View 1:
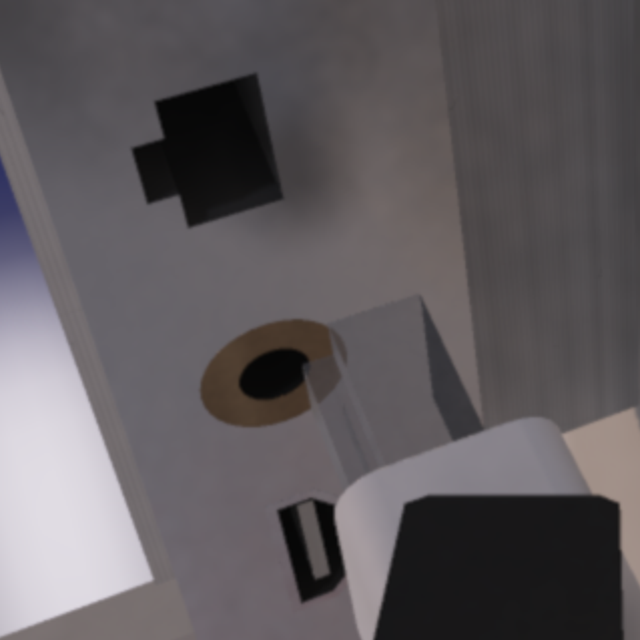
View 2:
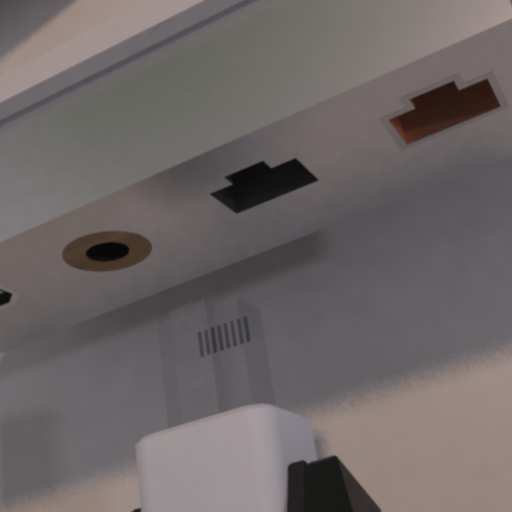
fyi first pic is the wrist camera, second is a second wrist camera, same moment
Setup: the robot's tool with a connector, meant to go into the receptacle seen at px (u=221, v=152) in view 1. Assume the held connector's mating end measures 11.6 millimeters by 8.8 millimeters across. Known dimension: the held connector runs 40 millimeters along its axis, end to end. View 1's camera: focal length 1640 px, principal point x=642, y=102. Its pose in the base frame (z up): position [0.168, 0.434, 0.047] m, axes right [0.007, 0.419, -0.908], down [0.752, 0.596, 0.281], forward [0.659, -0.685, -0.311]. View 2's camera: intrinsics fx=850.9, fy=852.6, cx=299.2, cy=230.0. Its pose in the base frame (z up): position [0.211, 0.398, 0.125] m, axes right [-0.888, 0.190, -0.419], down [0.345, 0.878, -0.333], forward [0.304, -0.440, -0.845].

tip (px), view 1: x=381, y=359
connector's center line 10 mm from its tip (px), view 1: x=428, y=466
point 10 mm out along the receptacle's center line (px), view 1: x=259, y=247
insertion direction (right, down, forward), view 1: [-0.42, -0.60, 0.69]
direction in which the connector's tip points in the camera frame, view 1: [-0.42, -0.61, 0.67]
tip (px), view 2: x=208, y=314
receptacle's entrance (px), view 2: x=264, y=187
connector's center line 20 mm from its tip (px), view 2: x=229, y=470
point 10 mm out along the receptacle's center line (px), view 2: x=279, y=259
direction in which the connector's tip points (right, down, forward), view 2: [-0.17, -0.88, 0.43]
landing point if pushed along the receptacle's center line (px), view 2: x=197, y=241
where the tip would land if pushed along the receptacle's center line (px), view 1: x=337, y=260
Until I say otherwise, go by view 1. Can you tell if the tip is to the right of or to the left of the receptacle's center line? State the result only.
right
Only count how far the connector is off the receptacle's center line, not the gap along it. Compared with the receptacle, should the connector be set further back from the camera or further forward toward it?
Further forward
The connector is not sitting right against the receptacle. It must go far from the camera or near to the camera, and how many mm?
Near to the camera, by 14 mm.
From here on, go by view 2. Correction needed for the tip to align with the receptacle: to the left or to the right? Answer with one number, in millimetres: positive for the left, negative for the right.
-10
